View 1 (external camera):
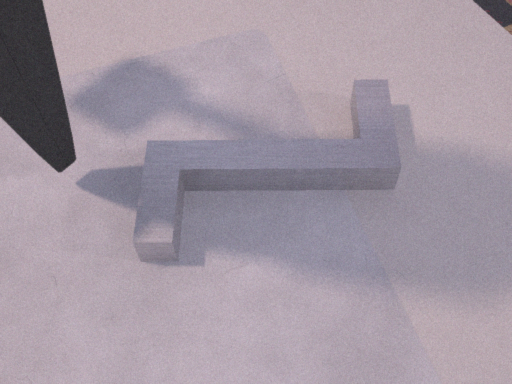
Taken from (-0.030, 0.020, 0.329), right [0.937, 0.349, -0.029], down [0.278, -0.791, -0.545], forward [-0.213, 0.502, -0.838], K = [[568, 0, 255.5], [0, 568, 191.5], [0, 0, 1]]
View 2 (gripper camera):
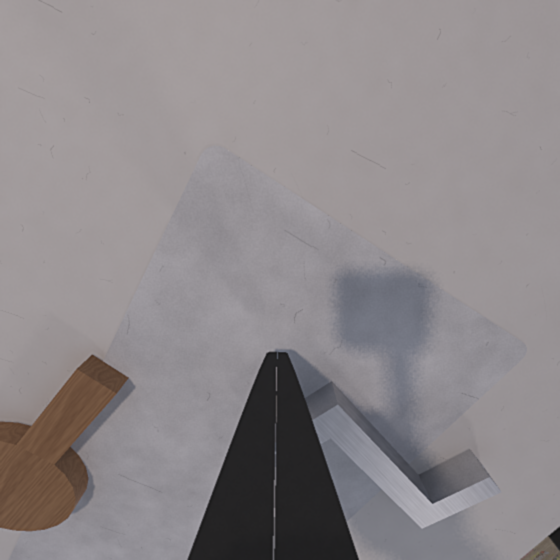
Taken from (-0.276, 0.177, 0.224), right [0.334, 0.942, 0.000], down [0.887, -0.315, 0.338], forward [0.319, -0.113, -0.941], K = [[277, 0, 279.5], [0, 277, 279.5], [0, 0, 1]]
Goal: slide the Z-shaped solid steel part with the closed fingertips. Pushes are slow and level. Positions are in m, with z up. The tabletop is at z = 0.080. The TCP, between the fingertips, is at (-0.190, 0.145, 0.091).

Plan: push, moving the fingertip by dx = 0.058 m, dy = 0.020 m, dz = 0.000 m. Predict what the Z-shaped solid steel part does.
It slides along with almost no turn.
